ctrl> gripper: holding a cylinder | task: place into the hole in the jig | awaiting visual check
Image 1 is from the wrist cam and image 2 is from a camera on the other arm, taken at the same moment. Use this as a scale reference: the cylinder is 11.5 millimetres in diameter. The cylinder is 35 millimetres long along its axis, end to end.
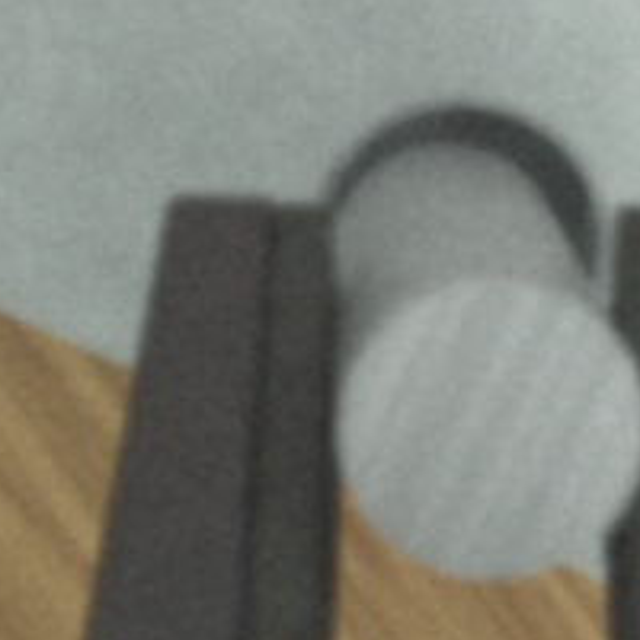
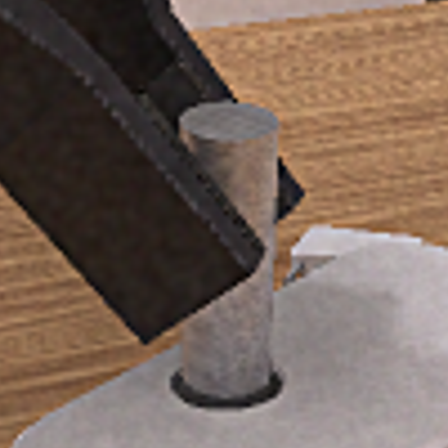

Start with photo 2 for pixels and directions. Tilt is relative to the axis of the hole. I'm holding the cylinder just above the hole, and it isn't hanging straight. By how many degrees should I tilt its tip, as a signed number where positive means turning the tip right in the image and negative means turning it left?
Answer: 2.7°
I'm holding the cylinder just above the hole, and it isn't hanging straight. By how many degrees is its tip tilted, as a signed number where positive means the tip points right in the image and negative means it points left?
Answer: -2.7°
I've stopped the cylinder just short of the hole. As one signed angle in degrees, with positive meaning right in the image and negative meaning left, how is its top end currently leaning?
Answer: 2.7°
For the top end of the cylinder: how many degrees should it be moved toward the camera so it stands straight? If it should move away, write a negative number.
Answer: -4.7°
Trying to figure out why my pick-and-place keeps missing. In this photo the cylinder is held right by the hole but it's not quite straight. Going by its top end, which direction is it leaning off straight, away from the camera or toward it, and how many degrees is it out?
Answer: Toward the camera, 4.7°
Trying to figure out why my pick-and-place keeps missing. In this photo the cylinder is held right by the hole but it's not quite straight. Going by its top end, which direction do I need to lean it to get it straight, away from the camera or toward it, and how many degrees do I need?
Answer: Away from the camera, 4.7°
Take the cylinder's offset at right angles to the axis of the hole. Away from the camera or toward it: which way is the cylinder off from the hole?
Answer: away
